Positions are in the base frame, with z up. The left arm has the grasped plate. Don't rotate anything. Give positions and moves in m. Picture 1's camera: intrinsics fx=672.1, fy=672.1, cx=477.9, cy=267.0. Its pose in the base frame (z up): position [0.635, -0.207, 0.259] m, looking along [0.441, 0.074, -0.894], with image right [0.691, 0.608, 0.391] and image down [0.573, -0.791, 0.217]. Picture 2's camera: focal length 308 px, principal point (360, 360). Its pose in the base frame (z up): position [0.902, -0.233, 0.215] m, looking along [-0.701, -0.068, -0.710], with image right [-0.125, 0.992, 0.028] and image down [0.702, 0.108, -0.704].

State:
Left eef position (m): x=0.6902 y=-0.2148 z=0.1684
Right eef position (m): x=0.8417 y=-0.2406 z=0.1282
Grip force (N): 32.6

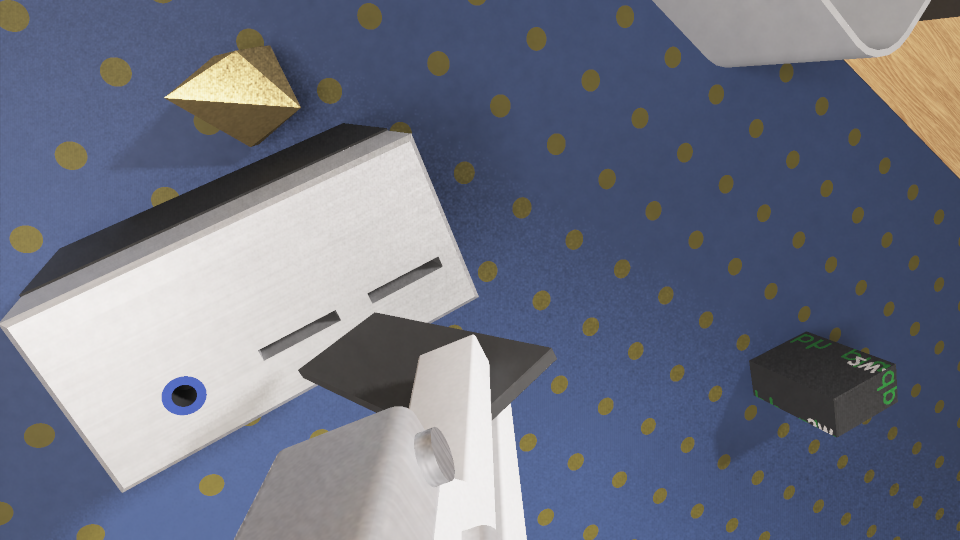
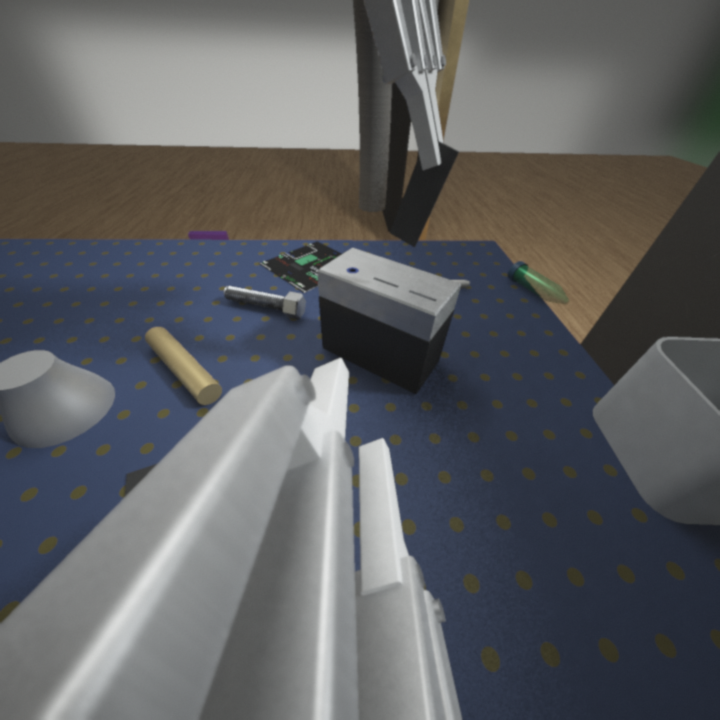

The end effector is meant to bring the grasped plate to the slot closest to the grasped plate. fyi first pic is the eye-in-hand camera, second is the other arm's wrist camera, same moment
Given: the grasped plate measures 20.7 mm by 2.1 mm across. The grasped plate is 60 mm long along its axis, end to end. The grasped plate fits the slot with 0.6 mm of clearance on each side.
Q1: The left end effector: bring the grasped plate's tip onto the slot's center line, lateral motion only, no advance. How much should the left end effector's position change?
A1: x=0.0026 y=-0.0086 z=0.0000

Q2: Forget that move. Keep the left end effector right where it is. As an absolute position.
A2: x=0.6902 y=-0.2148 z=0.1684
